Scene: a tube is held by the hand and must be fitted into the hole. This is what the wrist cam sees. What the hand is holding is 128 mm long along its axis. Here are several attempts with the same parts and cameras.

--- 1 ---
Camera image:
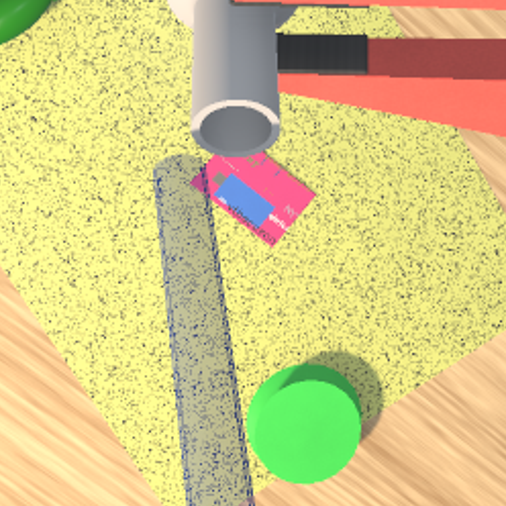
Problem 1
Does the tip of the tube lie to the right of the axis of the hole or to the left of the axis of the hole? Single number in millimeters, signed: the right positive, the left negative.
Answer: -10.0

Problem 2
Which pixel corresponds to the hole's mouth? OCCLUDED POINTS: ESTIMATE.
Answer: [236, 129]

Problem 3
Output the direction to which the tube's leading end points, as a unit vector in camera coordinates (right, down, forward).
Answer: [-0.24, -0.73, 0.64]

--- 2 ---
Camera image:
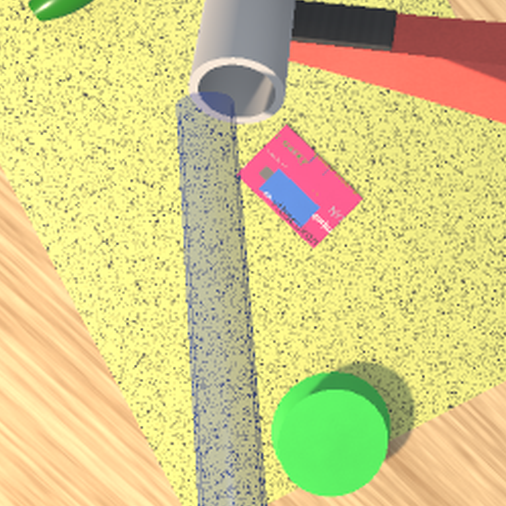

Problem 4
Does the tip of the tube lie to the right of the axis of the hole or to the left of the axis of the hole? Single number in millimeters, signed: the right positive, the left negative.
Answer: -4.8

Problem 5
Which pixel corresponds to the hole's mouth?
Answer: [237, 91]

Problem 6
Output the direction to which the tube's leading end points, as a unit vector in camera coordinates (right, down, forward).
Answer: [-0.14, -0.90, 0.41]

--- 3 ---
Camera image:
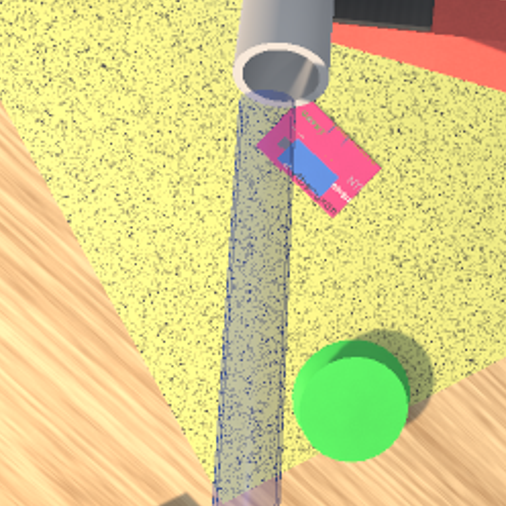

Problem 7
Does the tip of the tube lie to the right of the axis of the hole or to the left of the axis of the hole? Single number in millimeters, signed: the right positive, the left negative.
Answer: -1.8

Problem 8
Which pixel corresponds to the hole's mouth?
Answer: [281, 76]

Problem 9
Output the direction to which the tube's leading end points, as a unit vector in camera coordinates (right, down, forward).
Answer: [-0.01, -0.90, 0.43]

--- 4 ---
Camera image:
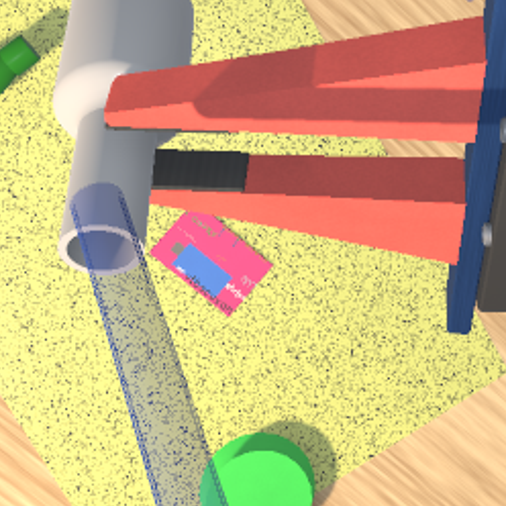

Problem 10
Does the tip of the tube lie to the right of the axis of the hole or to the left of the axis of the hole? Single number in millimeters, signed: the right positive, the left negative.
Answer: -2.1

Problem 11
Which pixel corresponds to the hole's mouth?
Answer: [101, 251]

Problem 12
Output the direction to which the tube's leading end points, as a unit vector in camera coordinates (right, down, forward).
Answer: [-0.42, -0.66, 0.63]

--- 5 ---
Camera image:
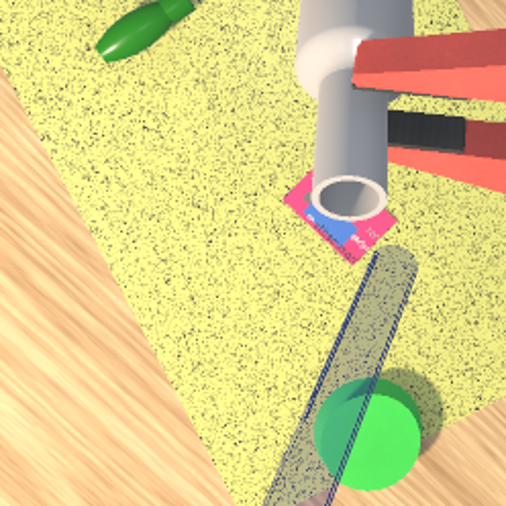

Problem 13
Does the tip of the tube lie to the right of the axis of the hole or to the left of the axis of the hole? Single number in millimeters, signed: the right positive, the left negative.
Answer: 9.7

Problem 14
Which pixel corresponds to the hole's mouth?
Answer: [349, 199]

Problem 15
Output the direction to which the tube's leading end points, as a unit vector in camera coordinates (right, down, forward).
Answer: [0.23, -0.46, 0.86]

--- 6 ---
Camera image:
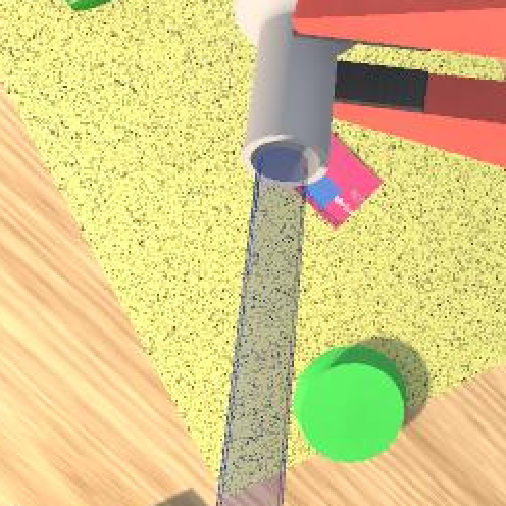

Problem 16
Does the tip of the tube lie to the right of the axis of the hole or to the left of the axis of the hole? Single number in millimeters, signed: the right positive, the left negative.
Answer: -0.4

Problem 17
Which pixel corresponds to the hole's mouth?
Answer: [285, 161]

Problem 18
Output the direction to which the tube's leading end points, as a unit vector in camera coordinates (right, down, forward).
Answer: [-0.01, -0.75, 0.66]

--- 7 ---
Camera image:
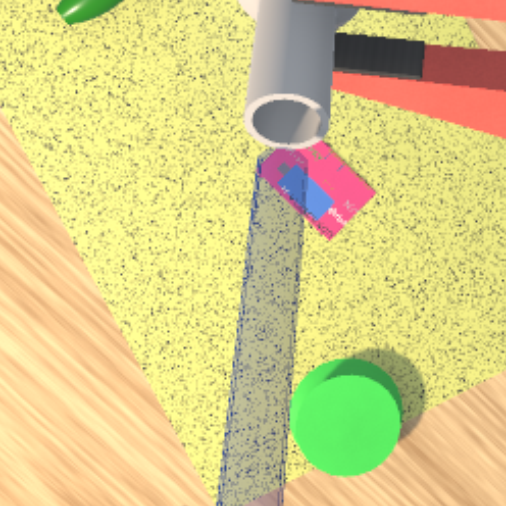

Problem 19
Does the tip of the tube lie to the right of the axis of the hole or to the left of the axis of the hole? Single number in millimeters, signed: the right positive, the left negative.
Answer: 0.0

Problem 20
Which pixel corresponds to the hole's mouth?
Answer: [286, 122]

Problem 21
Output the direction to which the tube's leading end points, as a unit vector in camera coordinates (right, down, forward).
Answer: [-0.01, -0.75, 0.66]

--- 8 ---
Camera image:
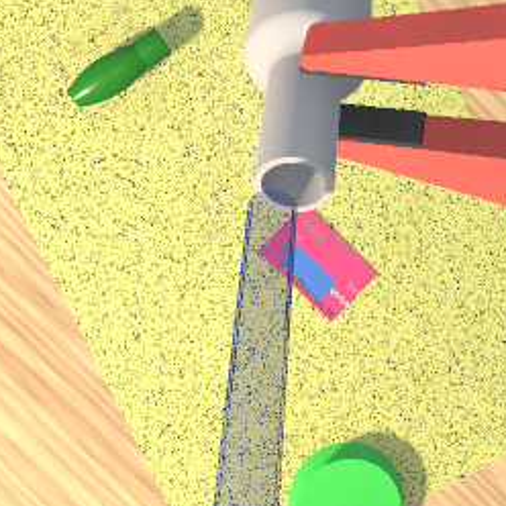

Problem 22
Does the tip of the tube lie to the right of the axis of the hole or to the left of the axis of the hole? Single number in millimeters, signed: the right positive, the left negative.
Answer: -3.6

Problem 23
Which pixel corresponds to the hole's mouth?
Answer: [293, 185]

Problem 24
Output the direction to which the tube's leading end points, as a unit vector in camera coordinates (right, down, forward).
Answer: [-0.04, -0.63, 0.78]
